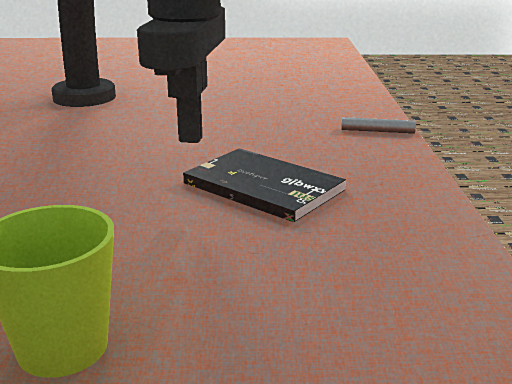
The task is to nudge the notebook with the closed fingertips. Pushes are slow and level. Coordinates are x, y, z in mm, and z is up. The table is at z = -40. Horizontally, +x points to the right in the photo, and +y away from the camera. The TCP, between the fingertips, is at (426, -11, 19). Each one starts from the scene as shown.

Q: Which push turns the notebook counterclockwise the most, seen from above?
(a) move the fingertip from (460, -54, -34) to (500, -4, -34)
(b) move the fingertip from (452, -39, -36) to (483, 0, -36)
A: (a)

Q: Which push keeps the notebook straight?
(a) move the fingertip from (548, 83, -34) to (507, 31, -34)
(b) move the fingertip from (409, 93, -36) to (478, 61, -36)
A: (a)

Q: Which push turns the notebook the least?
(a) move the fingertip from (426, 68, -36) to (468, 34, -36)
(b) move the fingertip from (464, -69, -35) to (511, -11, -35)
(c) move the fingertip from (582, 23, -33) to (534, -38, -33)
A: (a)

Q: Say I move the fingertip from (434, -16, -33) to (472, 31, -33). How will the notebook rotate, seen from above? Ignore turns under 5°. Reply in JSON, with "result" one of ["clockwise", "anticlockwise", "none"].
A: {"result": "clockwise"}

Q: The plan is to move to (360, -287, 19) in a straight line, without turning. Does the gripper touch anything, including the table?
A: Yes

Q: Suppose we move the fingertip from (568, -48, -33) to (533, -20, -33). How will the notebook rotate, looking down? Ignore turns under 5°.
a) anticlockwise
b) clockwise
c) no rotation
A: c

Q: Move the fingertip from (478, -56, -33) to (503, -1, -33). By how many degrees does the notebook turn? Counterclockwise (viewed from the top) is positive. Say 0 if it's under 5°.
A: 19

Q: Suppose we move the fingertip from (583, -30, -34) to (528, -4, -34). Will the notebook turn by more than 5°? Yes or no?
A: No

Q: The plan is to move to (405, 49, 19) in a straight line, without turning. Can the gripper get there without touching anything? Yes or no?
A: Yes

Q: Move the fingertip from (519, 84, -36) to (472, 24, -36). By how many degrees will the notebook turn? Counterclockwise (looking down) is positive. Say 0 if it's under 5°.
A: 32

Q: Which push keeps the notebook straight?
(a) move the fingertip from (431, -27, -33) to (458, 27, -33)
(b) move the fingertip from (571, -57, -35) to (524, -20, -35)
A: (b)

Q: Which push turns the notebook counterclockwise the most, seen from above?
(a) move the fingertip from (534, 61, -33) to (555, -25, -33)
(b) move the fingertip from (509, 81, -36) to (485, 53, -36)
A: (b)
